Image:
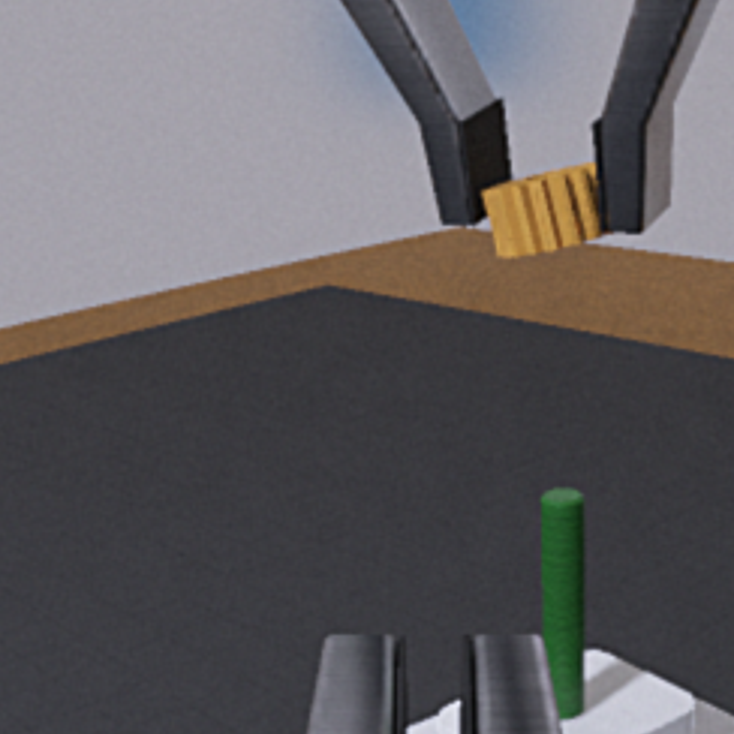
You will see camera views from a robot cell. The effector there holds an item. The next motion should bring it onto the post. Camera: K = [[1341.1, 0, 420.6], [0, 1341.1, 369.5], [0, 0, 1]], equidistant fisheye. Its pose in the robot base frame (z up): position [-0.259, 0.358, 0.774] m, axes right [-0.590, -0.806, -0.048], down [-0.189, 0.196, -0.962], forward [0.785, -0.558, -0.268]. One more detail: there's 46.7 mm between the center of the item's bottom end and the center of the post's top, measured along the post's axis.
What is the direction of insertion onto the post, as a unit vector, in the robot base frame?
[0.00, 0.00, -1.00]

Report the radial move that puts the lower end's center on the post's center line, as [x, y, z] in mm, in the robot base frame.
[1.1, 0.8, 0.0]

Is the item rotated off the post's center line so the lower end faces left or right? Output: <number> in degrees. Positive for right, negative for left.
12.0

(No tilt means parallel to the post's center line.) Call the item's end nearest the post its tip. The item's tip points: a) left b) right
b

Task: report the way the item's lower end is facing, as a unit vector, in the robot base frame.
[-0.19, -0.11, -0.98]

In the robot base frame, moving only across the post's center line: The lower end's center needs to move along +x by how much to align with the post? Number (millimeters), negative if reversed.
1.1

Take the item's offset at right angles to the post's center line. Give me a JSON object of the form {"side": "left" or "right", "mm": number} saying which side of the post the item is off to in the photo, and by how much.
{"side": "right", "mm": 1.3}

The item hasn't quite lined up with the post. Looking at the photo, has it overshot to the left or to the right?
It has overshot to the right.

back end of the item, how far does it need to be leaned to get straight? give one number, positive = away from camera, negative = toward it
-4.0°
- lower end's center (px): (564, 240)
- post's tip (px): (562, 494)
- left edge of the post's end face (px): (544, 495)
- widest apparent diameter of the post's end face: 37 px
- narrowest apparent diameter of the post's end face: 13 px
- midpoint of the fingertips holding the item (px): (555, 213)
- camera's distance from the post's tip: 24.4 cm
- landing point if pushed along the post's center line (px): (569, 495)
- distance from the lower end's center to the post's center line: 1.3 mm
